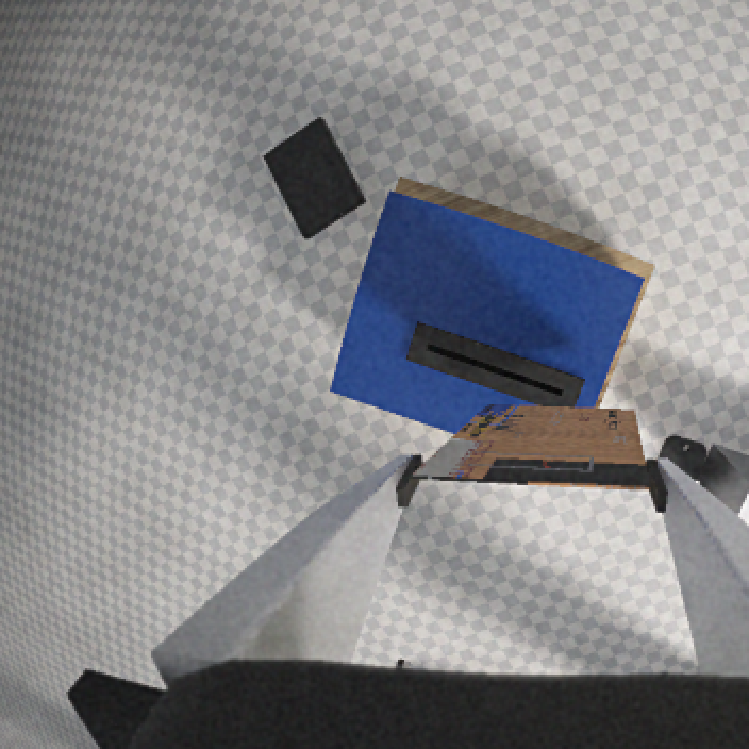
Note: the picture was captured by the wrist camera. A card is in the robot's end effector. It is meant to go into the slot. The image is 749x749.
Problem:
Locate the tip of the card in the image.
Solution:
(560, 407)

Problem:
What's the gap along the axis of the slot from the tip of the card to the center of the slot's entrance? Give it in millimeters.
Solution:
Hard to tell when looking along the axis: roughly 2 to 25 mm. A side view would settle it.

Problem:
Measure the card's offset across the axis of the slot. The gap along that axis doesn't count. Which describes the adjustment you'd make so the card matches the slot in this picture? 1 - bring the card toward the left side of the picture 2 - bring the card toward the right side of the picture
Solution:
1

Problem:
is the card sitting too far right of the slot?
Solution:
yes

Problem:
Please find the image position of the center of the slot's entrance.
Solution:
(494, 369)

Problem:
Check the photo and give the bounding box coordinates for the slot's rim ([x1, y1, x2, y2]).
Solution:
[425, 343, 563, 396]

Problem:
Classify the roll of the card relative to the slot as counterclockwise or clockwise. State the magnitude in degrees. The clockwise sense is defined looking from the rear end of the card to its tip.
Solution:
19° counterclockwise

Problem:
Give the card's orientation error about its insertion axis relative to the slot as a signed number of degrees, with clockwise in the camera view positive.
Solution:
-19°

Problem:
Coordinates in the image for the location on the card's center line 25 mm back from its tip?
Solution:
(554, 422)

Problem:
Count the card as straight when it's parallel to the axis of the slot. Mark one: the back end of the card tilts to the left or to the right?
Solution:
left

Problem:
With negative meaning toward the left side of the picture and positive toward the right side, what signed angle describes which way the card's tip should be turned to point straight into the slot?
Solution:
-7°

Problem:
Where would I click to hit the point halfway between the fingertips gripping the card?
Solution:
(533, 466)

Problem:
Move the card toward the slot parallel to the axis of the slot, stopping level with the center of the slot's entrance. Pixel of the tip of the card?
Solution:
(559, 399)

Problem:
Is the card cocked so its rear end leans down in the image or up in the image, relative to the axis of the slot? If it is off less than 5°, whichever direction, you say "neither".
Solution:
neither

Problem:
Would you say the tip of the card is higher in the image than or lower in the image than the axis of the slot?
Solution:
lower

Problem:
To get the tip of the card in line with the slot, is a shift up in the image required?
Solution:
yes

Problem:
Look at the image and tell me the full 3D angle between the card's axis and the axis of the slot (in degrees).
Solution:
8
